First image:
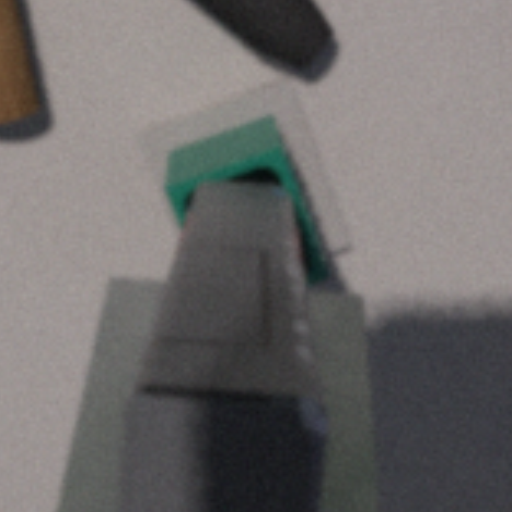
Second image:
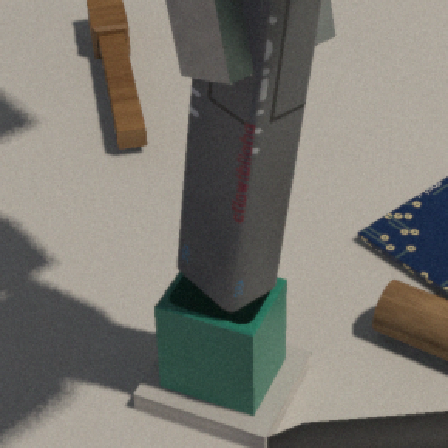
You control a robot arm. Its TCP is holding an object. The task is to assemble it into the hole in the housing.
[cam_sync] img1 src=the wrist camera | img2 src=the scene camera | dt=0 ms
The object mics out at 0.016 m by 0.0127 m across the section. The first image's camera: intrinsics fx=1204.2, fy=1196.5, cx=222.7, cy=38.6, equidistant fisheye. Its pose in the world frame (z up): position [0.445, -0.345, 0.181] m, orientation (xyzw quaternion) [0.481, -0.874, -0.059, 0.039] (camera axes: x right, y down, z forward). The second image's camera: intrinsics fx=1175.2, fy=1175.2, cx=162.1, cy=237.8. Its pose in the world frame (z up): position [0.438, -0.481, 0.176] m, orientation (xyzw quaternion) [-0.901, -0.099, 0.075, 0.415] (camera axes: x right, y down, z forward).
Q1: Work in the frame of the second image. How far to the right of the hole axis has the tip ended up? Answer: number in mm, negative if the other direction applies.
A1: +1

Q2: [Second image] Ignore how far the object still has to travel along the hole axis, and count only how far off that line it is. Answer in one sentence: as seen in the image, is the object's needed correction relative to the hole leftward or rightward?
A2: Its needed correction is leftward.

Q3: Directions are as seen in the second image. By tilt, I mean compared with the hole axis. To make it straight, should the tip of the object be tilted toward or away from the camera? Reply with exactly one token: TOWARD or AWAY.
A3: TOWARD

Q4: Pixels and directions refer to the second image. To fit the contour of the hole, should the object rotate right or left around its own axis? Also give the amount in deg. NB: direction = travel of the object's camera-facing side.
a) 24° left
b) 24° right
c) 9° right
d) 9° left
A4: b

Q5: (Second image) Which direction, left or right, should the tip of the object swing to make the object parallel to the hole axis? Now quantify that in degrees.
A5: Right, 6°

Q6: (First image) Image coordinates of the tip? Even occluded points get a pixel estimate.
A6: (239, 241)

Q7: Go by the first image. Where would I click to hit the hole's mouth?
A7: (248, 235)

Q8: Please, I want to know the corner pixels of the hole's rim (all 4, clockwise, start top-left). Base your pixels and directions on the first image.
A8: (177, 195), (274, 160), (317, 273), (222, 306)

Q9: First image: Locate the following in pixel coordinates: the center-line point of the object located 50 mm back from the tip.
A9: (231, 350)

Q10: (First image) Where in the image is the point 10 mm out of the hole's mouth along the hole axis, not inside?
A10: (250, 258)

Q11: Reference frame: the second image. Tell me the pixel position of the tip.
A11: (225, 277)

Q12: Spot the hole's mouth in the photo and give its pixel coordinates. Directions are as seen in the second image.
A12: (221, 291)

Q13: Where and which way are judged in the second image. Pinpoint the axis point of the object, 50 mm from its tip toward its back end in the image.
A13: (253, 52)

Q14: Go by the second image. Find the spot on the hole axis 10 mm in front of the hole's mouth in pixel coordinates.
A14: (220, 251)

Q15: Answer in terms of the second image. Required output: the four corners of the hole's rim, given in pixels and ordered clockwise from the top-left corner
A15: (195, 257), (277, 280), (249, 327), (164, 302)

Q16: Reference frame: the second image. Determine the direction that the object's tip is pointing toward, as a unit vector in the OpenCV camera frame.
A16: [-0.05, 0.73, 0.68]

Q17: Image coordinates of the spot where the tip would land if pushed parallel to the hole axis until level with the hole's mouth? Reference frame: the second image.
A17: (225, 288)

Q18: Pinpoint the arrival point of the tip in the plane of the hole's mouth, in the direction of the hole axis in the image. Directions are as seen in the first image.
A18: (238, 235)

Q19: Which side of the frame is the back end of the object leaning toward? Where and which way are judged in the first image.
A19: Left

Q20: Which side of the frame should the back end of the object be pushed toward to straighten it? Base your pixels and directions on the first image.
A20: Right
